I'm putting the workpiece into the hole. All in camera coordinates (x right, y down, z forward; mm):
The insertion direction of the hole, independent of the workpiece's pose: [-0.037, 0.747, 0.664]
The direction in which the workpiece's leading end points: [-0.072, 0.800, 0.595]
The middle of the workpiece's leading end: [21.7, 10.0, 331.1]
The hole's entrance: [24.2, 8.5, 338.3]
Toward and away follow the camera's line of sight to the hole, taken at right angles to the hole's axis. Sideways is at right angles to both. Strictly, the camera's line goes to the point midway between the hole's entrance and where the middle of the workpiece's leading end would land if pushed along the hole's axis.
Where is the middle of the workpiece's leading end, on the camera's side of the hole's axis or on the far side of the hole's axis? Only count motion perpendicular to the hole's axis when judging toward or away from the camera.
Camera's side
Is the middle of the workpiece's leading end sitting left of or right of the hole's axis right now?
Left
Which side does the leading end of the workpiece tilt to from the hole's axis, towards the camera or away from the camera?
Towards
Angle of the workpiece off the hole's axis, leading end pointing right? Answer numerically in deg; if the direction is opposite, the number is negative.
-1
